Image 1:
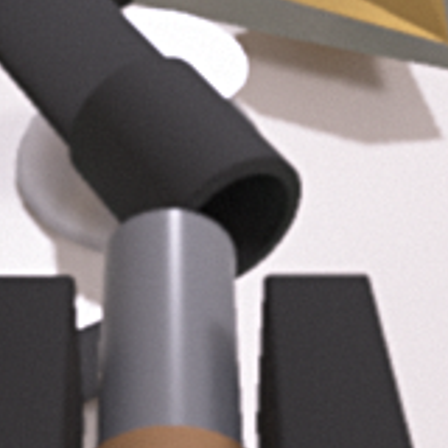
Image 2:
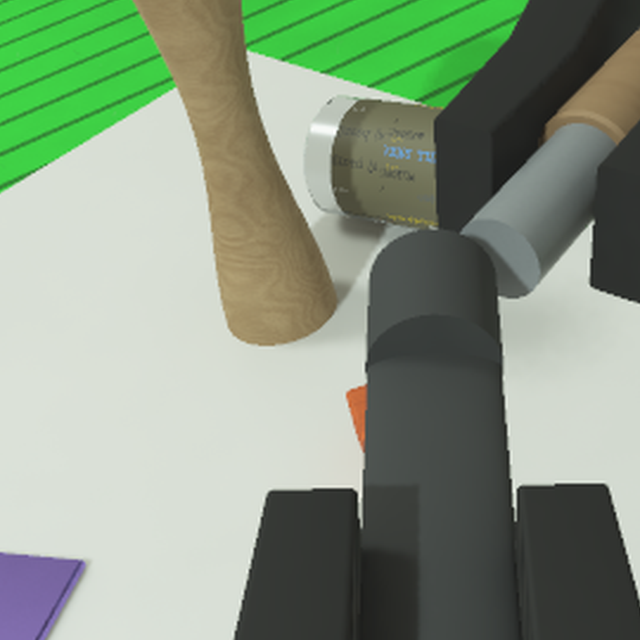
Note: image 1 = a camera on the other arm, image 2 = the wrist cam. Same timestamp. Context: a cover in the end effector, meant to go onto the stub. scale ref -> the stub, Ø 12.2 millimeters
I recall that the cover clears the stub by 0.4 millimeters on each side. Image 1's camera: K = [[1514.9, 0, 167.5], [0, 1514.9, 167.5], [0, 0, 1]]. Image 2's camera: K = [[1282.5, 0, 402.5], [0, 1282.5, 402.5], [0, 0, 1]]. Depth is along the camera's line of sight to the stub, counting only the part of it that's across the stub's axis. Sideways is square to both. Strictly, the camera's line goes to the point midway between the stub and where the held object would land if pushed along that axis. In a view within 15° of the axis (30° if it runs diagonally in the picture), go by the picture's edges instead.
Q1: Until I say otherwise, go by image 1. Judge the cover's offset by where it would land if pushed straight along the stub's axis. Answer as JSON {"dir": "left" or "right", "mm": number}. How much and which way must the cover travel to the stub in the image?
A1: {"dir": "left", "mm": 6.3}
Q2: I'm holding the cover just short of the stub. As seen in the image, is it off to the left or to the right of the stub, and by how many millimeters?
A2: To the right, 6.3 mm
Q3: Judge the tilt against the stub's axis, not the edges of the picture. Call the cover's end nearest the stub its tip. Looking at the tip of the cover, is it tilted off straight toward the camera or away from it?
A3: Away
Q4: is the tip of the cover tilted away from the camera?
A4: yes
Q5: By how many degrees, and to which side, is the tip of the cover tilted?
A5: 32° to the right
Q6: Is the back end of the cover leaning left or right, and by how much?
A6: Left, 32°
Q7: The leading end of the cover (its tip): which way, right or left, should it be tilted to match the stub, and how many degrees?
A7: Left, 32°
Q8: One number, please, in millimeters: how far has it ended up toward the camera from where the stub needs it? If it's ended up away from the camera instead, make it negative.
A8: -2.0 mm
